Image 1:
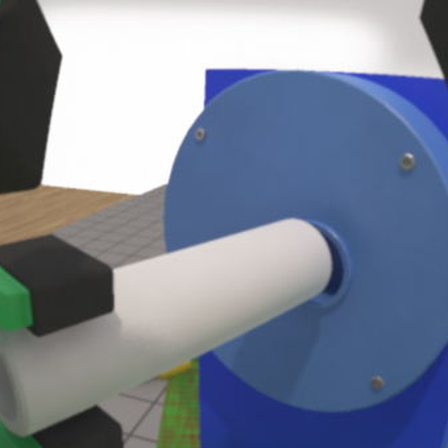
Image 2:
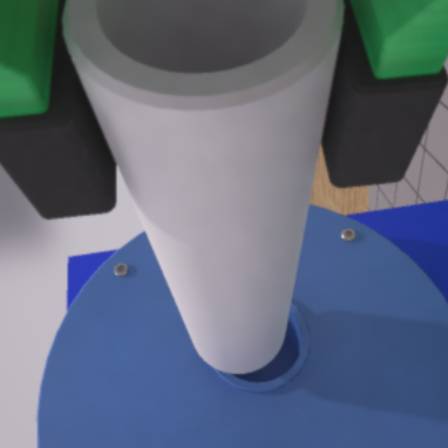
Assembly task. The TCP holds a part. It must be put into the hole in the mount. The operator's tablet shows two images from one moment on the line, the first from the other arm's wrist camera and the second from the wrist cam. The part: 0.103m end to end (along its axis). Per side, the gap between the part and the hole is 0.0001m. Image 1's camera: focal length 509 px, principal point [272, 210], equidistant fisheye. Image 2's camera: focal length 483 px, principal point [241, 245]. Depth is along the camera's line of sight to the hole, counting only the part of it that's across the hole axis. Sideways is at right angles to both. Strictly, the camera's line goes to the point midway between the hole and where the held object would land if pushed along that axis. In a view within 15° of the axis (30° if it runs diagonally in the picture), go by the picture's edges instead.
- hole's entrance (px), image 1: [309, 266]
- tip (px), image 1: [296, 259]
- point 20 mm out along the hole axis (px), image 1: [276, 282]
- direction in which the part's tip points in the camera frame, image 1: [0.61, -0.16, 0.78]
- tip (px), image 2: [238, 326]
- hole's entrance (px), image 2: [257, 337]
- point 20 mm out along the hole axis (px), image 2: [257, 313]
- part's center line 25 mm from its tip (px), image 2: [234, 294]
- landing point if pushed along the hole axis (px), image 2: [239, 337]
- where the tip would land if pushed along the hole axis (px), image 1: [312, 252]

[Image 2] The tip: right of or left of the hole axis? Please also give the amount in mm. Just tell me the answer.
left, 5.5 mm

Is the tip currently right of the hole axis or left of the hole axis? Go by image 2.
left

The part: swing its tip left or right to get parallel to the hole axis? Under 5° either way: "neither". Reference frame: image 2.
neither

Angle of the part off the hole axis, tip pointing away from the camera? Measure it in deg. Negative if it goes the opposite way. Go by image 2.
2.1
